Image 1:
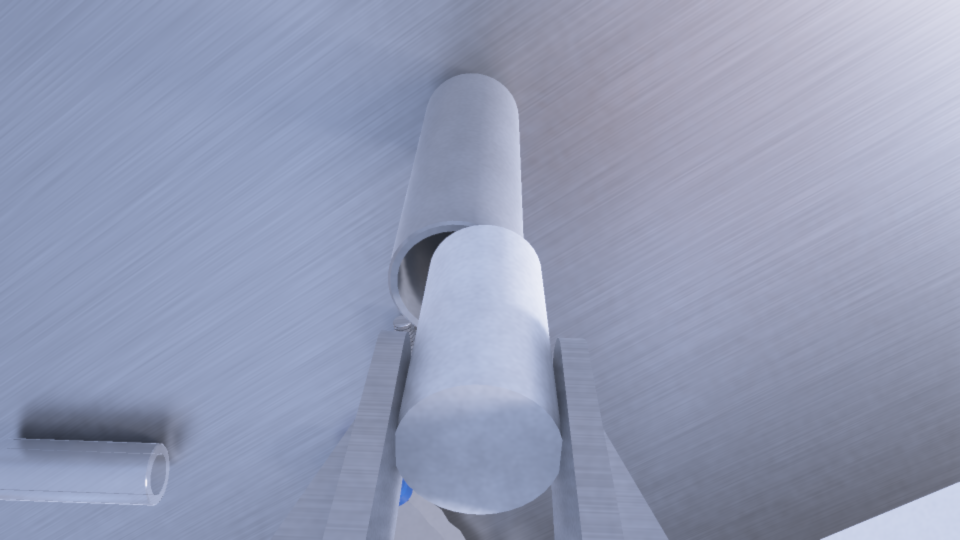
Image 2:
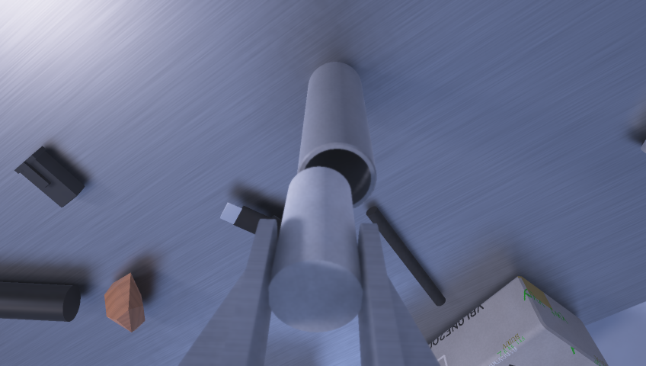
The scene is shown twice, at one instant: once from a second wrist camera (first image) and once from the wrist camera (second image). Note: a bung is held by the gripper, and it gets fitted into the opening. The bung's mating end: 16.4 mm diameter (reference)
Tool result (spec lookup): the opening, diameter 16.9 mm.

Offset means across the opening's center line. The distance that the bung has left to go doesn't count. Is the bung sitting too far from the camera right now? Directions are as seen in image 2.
Yes
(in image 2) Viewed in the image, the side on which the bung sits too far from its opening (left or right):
Left
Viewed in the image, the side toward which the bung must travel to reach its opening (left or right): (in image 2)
Right
